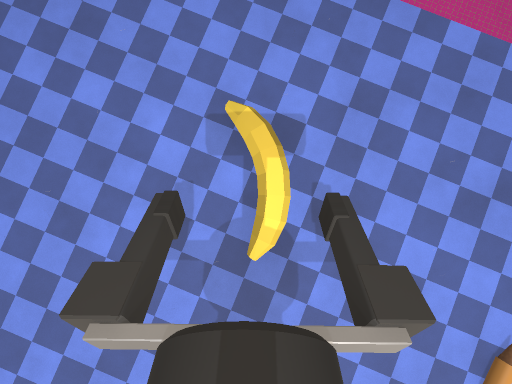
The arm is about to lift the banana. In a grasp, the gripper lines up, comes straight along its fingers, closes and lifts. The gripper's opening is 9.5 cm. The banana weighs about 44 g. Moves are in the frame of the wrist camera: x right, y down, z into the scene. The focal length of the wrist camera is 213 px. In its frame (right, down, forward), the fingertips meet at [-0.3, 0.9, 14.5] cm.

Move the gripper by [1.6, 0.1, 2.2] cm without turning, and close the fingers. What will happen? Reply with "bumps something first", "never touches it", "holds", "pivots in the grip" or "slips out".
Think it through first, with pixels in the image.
Open fingertips: [212, 203] and [333, 204]
Their height above the table: 1.3 cm
Way in: clear.
The fingers overlap it by 2.0 cm from their tips.
Width at the pads: 2.6 cm
Once gripped, the pads press on it about 10° from head-on.
Weight: about 44 g
Center of mass: [264, 174]
The pads can hold that.
Answer: holds
